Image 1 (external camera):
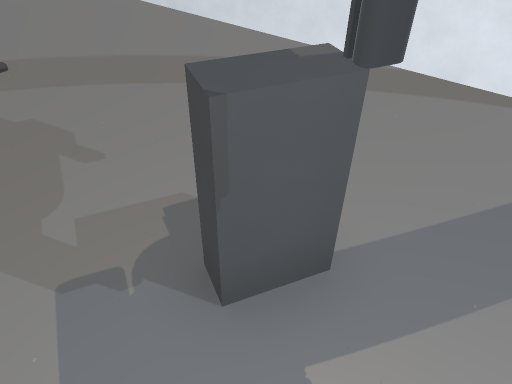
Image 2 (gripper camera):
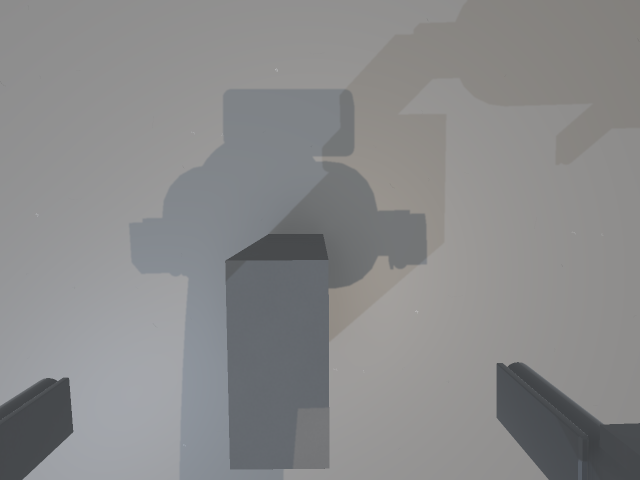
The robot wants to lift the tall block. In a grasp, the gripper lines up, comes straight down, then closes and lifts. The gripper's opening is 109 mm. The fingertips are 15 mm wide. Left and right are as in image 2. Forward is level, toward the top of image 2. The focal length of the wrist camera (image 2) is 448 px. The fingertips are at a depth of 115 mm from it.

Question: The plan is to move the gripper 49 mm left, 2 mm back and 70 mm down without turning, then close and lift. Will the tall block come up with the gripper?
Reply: No

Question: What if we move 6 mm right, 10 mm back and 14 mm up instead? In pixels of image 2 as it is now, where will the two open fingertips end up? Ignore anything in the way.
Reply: (64, 475) and (542, 458)

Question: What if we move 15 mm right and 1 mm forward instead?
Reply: (132, 401) and (555, 387)

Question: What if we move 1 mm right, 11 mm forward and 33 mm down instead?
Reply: (128, 328) and (459, 317)
